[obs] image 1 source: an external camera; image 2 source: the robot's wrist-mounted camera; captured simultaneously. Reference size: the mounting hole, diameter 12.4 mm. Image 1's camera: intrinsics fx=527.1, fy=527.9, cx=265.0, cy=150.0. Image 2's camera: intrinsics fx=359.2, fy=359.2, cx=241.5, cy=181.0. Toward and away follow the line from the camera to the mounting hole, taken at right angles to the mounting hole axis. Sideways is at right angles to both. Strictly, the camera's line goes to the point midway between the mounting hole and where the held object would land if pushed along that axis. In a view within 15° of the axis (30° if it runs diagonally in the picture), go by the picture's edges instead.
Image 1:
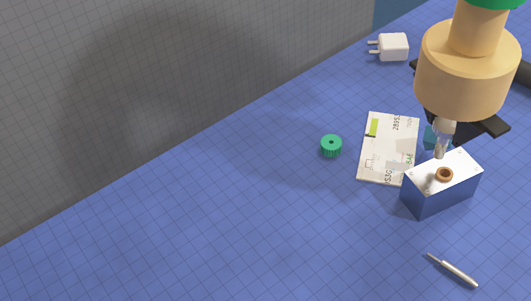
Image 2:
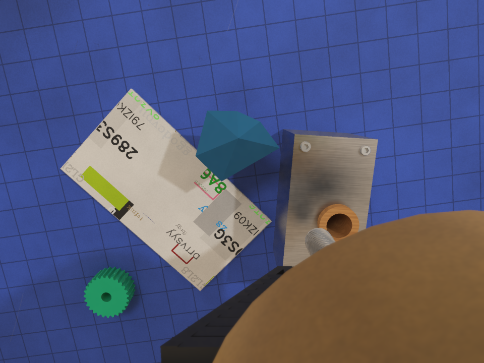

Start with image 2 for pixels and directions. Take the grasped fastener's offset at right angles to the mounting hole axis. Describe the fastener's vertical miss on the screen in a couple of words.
Too far down
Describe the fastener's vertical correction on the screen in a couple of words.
Move it up
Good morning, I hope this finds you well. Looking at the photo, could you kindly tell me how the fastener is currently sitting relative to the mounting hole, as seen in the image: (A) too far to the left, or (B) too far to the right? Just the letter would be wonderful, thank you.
A
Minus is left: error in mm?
-13.5 mm
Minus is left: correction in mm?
13.5 mm
